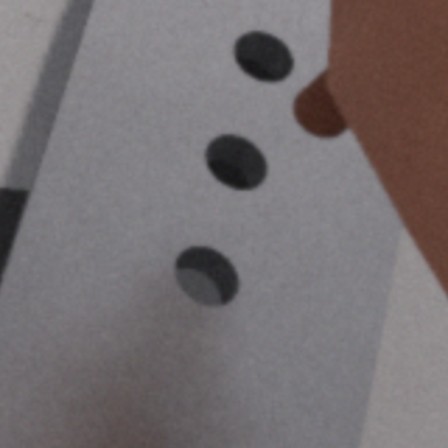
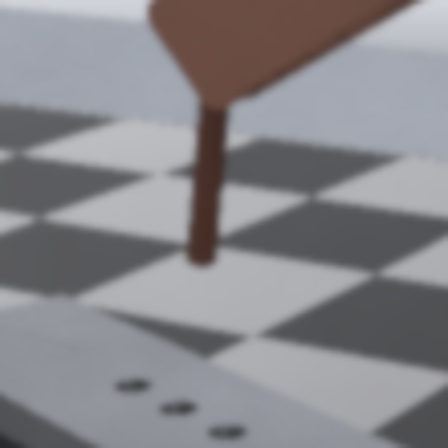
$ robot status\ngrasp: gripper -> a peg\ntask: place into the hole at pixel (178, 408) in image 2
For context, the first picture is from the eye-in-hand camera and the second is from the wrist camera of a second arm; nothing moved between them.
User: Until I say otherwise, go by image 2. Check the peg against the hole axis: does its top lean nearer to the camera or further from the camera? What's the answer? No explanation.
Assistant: Nearer

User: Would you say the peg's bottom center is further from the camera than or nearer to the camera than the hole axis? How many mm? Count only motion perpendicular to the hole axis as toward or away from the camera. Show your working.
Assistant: Image 2: bottom at (200, 262), hole at (178, 408)
Image 1: bottom at (319, 113), hole at (236, 162)
Let g be the gap along the axis, d the offset away from image 2's camera, and s the offset to the right in image 2
s ≈ 3.8 mm
In image 2 it looks 19.8 mm out along the axis: 0.93 g + 0.36 d = 19.8
In image 1 it looks 7.3 mm out along the axis: 0.46 g + 0.85 d - 0.27 s = 7.3
Solving: g = 22.1 mm, d = -2.2 mm
Answer: Nearer, 2.2 mm

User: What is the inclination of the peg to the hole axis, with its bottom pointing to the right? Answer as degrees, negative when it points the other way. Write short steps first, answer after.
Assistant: Bottom at (200, 262)
20 mm back along its center line: (212, 126)
If it were straight, that would be at (195, 121)
The difference has a component of 16.6 px to the right
At about 7.44 px/mm, that's 16.6 / 7.44 = 2.2 mm
Its top leans asin(2.2 / 20) = 6° that way, so its bottom points to the left
Answer: -6

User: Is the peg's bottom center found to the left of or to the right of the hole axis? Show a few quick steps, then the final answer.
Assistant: Bottom at (200, 262), hole at (178, 408)
Gap along the axis ≈ 22.0 mm
Pushed straight in, it lands at (206, 412)
Its miss has a component of 27.4 px to the right
Scale that way ≈ 7.14 px/mm
Offset = 27.4 / 7.14 = 3.8 mm
Answer: Right

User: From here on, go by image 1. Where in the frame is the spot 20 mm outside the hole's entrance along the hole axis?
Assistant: (295, 74)

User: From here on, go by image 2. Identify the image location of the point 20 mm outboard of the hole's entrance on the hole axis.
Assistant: (173, 273)

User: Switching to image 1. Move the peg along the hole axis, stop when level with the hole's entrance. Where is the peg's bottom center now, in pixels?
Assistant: (250, 207)
